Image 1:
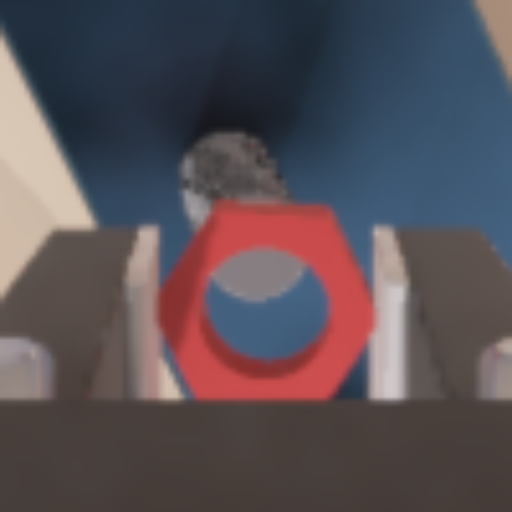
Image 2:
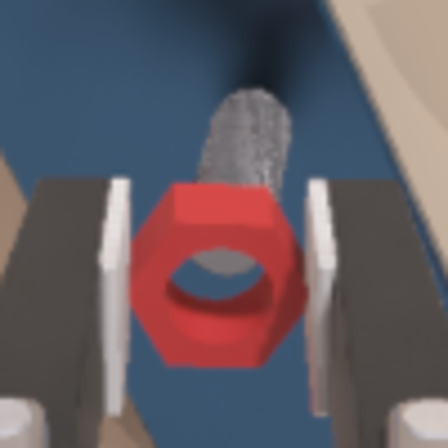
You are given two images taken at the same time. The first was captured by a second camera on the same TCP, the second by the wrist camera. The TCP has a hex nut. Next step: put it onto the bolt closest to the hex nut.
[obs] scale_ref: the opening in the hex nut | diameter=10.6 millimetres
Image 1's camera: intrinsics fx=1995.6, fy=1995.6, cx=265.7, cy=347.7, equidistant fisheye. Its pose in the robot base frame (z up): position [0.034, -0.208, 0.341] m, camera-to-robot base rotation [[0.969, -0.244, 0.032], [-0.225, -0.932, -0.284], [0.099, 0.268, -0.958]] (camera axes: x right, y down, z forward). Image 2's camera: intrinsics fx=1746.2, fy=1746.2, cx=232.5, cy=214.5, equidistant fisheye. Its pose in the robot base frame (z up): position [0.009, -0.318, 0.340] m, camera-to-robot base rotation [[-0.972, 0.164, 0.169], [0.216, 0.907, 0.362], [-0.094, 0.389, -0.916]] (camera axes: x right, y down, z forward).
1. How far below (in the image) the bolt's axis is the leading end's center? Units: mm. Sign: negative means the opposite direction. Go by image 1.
2.1
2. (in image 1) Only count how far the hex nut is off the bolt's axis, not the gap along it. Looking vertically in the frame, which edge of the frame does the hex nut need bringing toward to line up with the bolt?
The top edge
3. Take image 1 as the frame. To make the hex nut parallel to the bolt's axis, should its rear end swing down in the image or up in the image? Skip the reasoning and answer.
down
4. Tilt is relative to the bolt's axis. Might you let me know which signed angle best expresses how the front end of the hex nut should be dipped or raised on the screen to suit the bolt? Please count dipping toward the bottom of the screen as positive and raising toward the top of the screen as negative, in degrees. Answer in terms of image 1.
-5°
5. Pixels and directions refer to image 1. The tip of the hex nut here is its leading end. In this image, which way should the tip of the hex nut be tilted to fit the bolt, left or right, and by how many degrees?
Left, 8 degrees
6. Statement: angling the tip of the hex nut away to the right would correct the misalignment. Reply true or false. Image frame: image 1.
false
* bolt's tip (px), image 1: [257, 247]
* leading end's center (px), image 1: [268, 297]
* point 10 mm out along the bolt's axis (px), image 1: [268, 273]
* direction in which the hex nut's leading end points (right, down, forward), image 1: [0.04, -0.18, 0.98]
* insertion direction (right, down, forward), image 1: [-0.10, -0.27, 0.96]
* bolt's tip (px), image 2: [225, 234]
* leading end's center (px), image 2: [215, 254]
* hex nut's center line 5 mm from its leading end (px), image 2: [217, 279]
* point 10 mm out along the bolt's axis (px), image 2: [215, 274]
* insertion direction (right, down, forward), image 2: [0.09, -0.39, 0.92]
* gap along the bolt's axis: 9.7 mm
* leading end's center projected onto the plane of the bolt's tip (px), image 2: [225, 216]
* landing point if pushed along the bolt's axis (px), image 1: [257, 270]
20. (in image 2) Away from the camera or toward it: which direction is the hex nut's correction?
Away from the camera.
